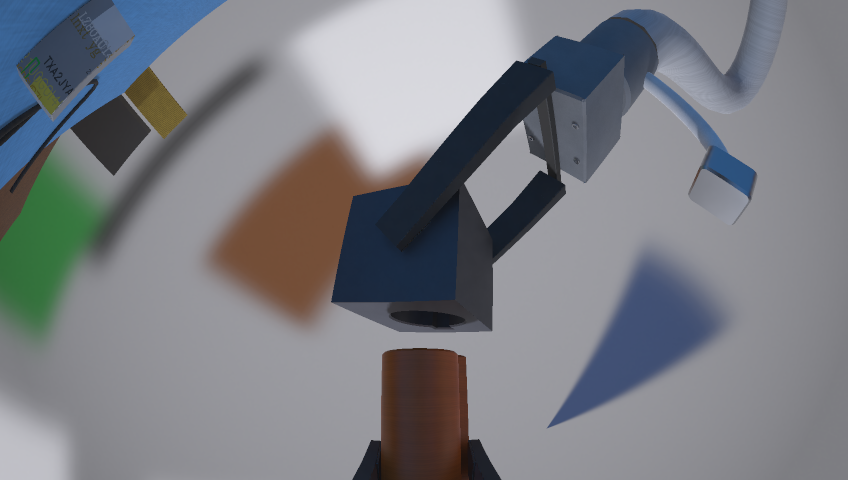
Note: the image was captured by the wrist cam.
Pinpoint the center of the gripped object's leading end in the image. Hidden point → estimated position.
[420, 353]
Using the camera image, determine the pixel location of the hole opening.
[427, 320]
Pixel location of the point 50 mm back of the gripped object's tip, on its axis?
[420, 444]
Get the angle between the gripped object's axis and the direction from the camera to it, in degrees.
82°
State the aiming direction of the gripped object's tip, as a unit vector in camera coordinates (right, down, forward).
[-0.01, -0.86, 0.52]
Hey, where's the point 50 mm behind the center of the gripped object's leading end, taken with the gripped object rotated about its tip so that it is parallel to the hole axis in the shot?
[412, 443]
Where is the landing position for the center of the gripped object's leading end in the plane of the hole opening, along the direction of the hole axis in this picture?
[422, 320]
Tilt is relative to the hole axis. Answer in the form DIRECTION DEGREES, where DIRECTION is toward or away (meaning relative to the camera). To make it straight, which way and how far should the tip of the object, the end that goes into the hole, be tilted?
toward 3
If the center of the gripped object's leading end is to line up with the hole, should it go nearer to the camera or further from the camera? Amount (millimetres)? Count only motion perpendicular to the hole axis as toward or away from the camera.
Hard to tell from this view: probably between 8.0 mm nearer and 4.0 mm further. I'd look again from closer, or from another side.
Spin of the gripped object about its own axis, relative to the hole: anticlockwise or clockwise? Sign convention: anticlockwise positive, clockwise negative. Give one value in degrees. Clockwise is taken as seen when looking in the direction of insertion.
37
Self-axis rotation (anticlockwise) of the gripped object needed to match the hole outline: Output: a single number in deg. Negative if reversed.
-37
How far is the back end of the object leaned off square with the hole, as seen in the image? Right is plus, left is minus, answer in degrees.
5°
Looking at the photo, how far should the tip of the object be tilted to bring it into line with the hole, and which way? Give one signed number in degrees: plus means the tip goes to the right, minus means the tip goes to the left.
5°
